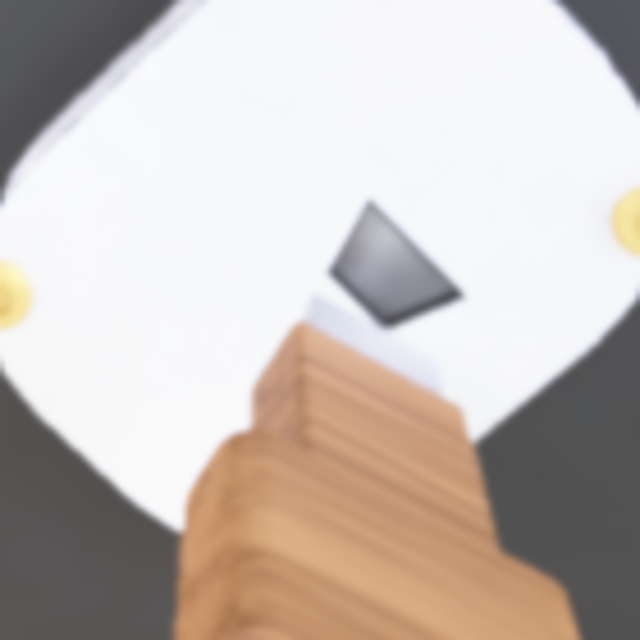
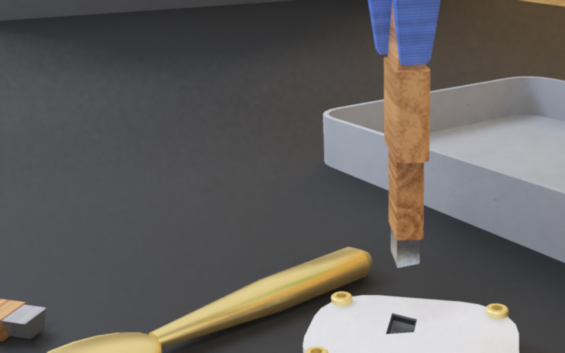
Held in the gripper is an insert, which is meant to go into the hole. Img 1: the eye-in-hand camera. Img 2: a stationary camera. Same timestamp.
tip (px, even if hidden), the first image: x=351, y=354
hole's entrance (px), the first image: x=387, y=275
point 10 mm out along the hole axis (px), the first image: x=396, y=324
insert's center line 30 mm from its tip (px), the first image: x=379, y=574
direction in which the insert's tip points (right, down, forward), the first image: [0.03, -0.39, 0.92]
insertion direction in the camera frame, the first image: [0.03, -0.39, 0.92]
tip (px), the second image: x=405, y=259
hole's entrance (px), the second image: x=402, y=324
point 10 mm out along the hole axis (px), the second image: x=402, y=289
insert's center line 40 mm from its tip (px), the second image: x=405, y=101
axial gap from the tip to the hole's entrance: 20.5 mm
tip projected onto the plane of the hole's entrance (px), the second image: x=405, y=332
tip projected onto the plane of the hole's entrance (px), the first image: x=338, y=250
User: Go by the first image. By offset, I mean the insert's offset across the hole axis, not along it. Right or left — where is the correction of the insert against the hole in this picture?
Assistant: Right
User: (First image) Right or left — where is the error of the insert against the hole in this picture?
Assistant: Left
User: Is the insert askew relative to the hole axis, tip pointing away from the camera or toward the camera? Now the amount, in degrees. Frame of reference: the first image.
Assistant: 0°
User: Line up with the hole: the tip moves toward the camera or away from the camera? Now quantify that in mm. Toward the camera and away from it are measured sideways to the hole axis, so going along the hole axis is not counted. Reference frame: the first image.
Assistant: away, 2.9 mm
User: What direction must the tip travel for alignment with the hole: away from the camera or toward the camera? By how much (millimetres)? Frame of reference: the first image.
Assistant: away, 2.9 mm
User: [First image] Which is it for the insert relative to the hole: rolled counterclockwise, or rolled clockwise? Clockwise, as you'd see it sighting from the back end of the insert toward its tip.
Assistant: counterclockwise
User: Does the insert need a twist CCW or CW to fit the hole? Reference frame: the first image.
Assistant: It needs a 16° twist CW.
